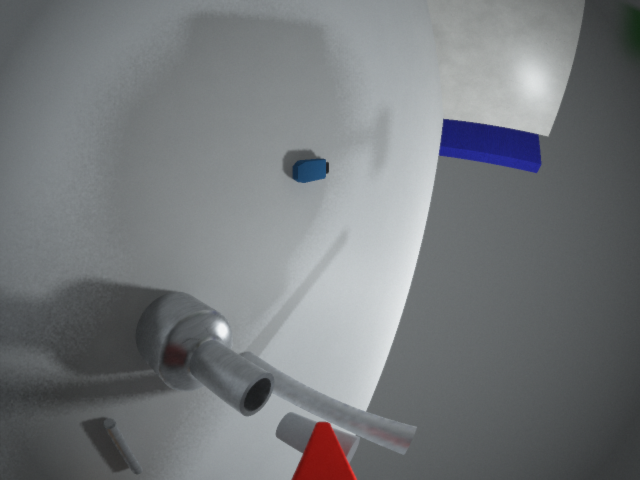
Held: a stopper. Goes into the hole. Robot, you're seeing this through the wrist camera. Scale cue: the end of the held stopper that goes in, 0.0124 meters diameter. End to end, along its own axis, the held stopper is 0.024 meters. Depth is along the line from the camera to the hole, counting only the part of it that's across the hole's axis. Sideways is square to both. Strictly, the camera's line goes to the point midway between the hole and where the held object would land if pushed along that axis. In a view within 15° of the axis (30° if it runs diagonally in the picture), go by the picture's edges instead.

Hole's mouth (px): [258, 395]
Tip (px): [285, 425]
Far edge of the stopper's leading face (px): [290, 427]
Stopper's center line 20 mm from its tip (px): [338, 450]
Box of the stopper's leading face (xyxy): [275, 411, 294, 438]
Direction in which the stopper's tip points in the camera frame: [-0.87, -0.14, 0.48]
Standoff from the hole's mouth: 8.9 mm
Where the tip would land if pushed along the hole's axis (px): [264, 412]
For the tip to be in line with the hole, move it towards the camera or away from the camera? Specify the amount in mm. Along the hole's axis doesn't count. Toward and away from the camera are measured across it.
Towards, 11.8 mm
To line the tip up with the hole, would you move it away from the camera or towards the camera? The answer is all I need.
Towards
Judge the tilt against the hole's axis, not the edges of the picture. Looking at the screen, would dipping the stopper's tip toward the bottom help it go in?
No
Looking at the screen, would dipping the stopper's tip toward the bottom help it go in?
No
